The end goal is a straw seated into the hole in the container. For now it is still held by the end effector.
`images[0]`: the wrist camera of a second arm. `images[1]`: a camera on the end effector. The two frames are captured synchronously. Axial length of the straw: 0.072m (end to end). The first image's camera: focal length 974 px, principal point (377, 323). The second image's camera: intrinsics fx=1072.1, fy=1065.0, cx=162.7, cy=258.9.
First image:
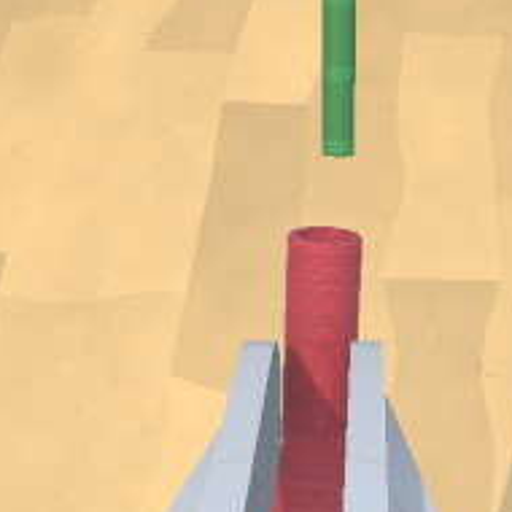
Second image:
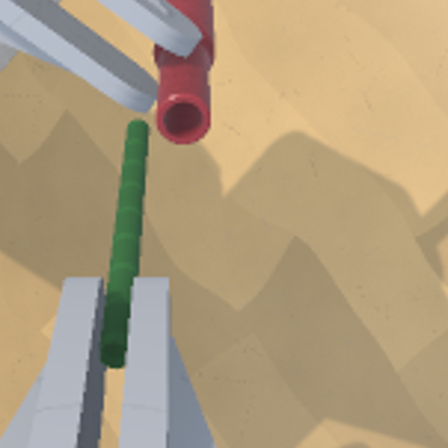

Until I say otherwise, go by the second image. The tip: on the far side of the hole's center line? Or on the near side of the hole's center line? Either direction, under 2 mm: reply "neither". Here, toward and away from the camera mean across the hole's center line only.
near side
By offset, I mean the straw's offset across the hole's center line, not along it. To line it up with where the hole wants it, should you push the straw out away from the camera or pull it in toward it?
Push out
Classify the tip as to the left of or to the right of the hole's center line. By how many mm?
left, 8.2 mm
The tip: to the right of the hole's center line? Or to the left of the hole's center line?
left
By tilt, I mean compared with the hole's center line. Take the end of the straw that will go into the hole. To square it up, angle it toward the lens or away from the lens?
Toward the lens
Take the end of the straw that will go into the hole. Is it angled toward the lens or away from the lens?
Away from the lens
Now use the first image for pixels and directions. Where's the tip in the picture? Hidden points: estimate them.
(338, 154)
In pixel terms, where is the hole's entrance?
(325, 234)
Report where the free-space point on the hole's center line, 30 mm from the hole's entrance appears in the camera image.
(333, 5)
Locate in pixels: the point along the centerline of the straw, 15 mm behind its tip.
(338, 28)
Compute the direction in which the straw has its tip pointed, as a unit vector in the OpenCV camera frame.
[-0.02, 0.94, 0.34]
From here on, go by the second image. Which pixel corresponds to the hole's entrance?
(183, 120)
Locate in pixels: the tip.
(138, 129)
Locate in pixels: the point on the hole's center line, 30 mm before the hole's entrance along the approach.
(182, 193)
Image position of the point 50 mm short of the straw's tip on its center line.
(124, 266)
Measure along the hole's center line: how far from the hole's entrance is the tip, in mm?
12.5 mm
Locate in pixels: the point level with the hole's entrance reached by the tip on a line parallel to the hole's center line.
(140, 102)
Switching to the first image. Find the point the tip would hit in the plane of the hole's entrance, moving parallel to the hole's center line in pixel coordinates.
(334, 251)
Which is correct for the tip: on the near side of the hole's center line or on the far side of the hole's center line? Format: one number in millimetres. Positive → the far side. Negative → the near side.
-8.7
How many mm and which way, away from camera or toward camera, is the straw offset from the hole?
8.7 mm toward the camera.
